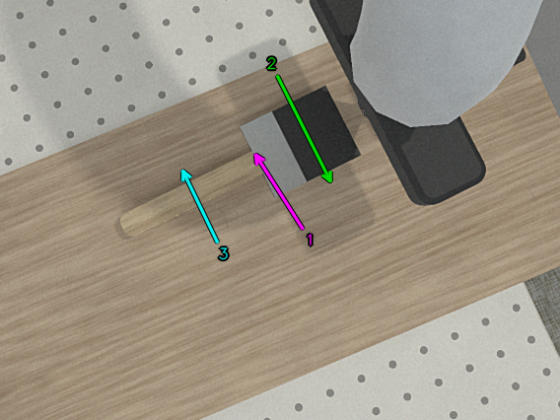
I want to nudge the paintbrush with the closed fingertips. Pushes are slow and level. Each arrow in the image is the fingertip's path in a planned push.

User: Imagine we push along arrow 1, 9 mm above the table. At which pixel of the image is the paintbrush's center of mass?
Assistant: [260, 160]

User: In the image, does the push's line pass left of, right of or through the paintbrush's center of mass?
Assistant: Through it

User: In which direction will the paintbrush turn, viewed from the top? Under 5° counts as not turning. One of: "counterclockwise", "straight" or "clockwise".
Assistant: straight
